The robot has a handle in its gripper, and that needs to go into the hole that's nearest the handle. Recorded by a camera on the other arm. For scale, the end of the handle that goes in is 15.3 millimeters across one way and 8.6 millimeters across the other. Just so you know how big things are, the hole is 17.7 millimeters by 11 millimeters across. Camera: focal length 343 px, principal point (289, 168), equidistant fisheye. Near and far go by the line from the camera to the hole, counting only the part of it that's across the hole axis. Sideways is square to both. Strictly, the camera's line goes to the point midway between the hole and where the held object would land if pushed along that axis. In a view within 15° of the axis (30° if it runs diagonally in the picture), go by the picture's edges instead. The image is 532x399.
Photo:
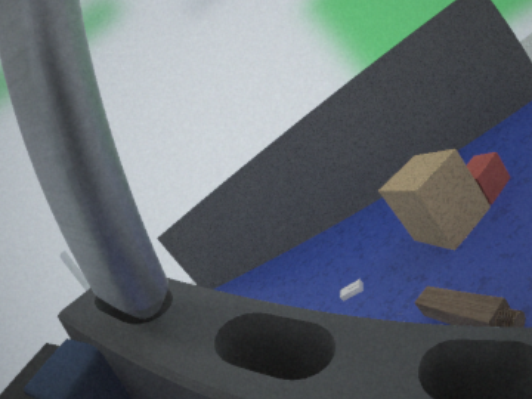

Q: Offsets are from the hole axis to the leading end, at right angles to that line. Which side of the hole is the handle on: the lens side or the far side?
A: the lens side
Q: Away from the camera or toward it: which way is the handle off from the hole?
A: toward
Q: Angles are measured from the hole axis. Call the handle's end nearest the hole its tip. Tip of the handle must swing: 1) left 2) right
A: 1
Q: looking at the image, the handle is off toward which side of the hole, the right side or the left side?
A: the right side
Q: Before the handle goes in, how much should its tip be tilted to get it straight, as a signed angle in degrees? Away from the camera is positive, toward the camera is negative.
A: -2°
